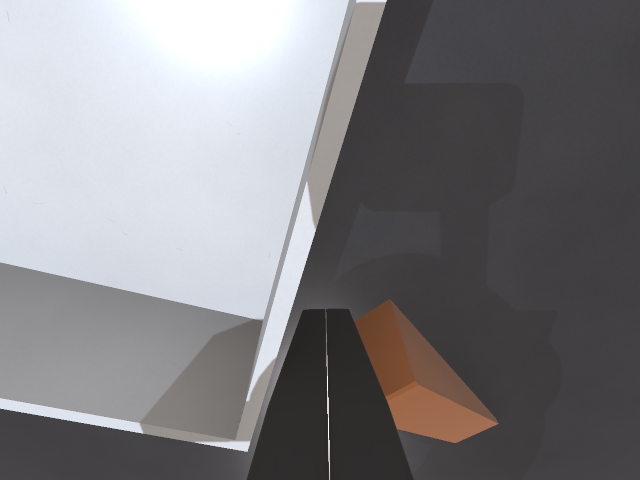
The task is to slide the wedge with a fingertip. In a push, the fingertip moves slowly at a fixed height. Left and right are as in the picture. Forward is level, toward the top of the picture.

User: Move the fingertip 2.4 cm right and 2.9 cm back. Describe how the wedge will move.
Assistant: It slides along with almost no turn.

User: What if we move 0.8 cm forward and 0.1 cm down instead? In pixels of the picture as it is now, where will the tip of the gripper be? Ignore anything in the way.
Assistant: (327, 291)
